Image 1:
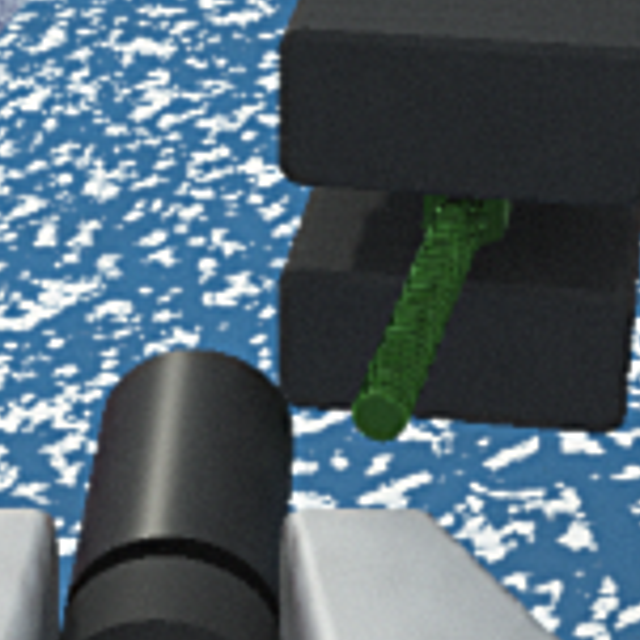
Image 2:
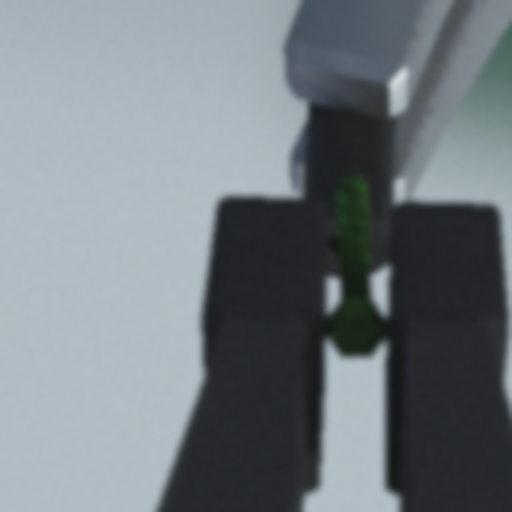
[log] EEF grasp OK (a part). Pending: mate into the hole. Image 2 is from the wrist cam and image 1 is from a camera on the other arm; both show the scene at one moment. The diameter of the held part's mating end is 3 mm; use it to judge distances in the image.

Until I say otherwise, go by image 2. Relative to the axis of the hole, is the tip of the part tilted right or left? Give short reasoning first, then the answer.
Tip at (352, 187)
20 mm back along its center line: (355, 302)
If it were straight, that would be at (348, 338)
The difference has a component of 6.4 px right
At about 11.36 px/mm, that's 6.4 / 11.36 = 0.6 mm
Its rear end leans asin(0.6 / 20) = 2° that way, so its tip points left
=> left
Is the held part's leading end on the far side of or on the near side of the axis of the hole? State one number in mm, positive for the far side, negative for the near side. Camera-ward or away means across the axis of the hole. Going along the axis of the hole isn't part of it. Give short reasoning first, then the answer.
Image 2: tip at (352, 187), hole at (347, 249)
Image 1: tip at (379, 419), hole at (198, 429)
Let g be the gap along the axis, d the offset away from image 2's camera, and s the offset to the right in image 2
s ≈ 0.4 mm
In image 2 it looks -6.0 mm out along the axis: 0.7 g + 0.71 d = -6.0
In image 1 it looks 8.9 mm across the axis (right is positive): -0.99 d - 0.13 s = 8.9
Solving: g = 0.6 mm, d = -9.0 mm
=> -9.0
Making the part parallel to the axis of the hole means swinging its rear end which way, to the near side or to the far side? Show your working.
If it were straight, the part would be seen about 42° from end-on
It's seen about 30° from end-on
Its rear end leans 42 - 30 = 12° to the near side, so its tip points to the far side
=> far side
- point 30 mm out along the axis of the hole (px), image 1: (230, 173)
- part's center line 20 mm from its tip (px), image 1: (454, 234)
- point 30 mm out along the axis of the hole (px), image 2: (339, 484)
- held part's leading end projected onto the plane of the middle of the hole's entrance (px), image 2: (353, 183)
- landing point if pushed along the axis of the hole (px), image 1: (379, 425)
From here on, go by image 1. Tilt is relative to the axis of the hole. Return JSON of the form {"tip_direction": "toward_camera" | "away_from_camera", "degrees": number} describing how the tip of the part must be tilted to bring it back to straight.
{"tip_direction": "toward_camera", "degrees": 2}
